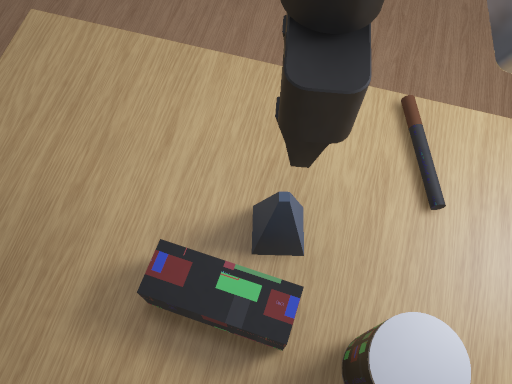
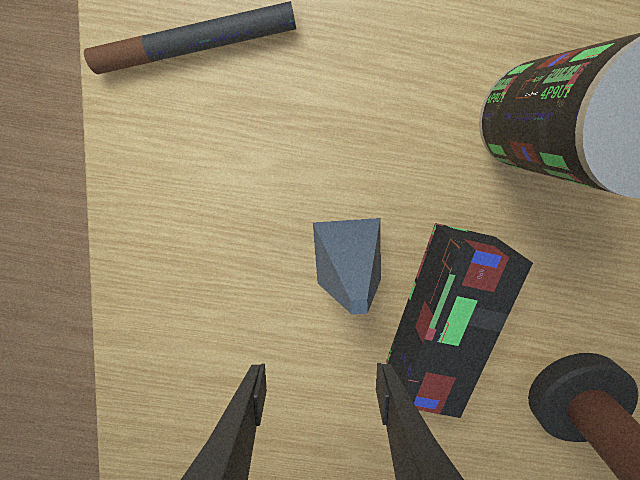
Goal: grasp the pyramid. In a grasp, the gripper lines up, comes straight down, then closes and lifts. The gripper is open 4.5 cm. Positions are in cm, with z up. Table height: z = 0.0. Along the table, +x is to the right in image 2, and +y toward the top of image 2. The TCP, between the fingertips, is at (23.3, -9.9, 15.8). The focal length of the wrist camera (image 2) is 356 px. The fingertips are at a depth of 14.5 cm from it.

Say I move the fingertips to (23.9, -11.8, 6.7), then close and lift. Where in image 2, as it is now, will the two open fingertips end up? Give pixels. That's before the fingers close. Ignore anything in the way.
(295, 305) and (362, 304)

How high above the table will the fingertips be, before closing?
6.7 cm

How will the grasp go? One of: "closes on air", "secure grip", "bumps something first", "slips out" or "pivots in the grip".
bumps something first

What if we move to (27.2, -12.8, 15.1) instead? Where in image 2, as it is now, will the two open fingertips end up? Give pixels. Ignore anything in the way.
(355, 418) and (455, 417)

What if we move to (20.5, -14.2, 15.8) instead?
(207, 455) and (308, 454)
